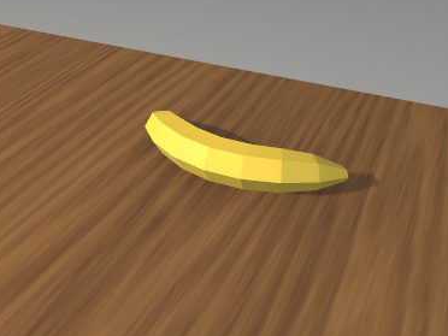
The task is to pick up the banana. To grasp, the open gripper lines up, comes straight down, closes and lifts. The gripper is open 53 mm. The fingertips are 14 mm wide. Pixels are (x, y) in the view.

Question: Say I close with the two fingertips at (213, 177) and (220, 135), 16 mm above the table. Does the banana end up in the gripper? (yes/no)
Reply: no
